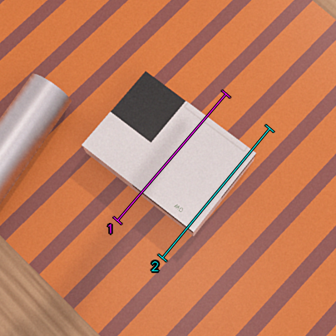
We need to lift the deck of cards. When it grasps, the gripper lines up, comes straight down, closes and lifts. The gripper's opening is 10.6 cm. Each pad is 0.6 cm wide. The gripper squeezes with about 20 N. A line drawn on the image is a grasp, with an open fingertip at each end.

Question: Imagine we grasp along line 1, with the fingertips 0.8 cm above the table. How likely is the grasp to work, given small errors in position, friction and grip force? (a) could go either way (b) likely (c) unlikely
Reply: b
